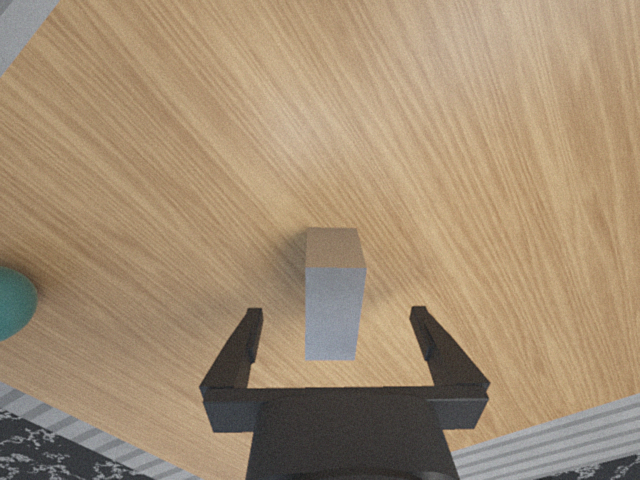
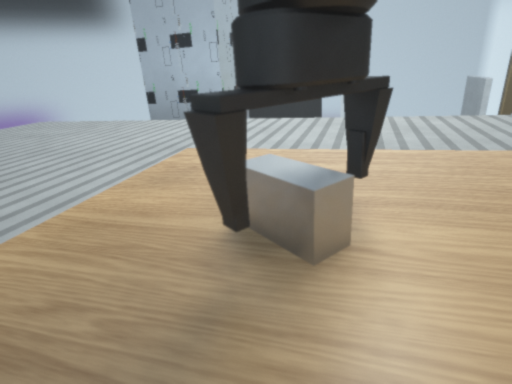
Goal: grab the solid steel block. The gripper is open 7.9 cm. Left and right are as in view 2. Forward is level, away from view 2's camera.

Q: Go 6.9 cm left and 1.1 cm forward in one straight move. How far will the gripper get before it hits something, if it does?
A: About 4.3 cm
